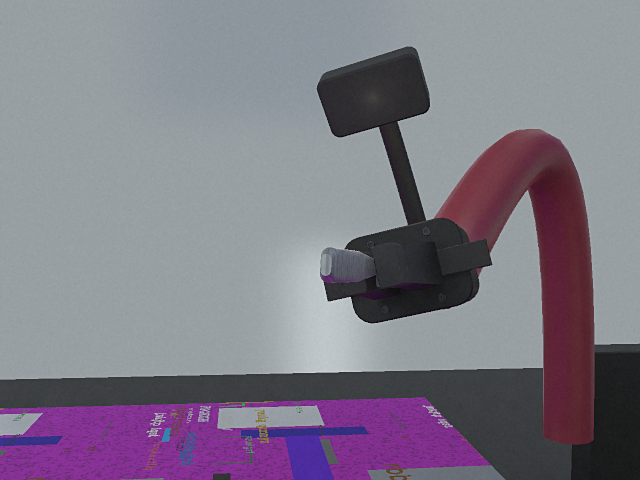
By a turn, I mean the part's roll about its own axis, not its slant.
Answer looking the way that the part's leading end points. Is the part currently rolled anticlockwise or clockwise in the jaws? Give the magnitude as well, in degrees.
Anticlockwise, 16.3 degrees
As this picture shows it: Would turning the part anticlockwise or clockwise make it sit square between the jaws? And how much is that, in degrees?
Anticlockwise, 16.3 degrees
